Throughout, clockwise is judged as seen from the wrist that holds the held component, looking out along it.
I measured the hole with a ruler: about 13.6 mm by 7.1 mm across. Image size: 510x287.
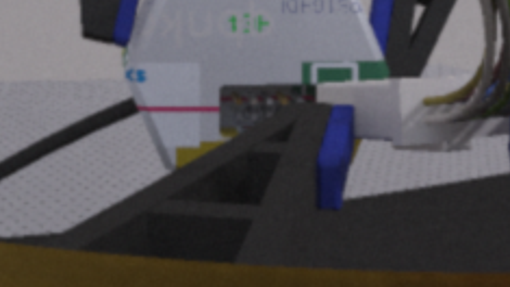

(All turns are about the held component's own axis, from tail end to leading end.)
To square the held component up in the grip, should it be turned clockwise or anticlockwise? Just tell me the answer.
clockwise
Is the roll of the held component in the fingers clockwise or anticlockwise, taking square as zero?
anticlockwise
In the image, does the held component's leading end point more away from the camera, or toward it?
away
